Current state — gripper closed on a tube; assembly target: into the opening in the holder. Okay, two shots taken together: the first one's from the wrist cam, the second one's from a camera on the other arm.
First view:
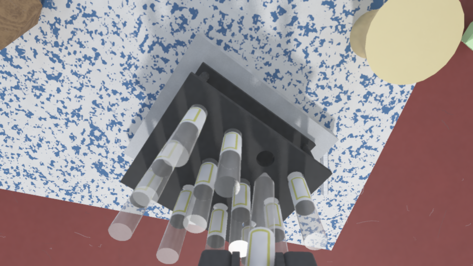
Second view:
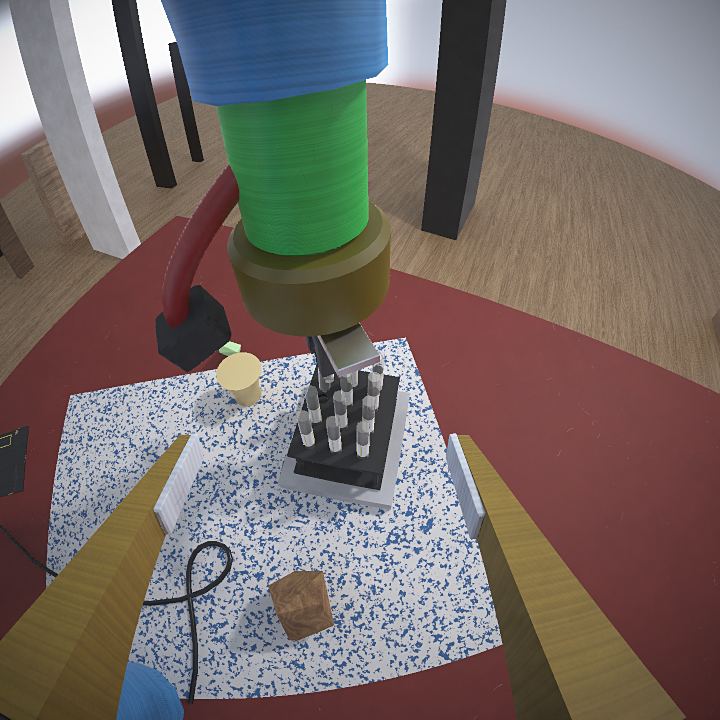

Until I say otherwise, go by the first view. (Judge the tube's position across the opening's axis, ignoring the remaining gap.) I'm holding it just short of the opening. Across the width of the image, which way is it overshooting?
To the left.
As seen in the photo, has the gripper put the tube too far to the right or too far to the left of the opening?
It has put it too far to the left.
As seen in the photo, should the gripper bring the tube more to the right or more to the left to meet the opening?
It should bring it more to the right.
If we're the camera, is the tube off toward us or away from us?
away from us
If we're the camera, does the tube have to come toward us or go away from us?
toward us
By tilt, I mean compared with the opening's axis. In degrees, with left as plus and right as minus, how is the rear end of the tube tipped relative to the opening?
+6°
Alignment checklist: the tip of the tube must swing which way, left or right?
left
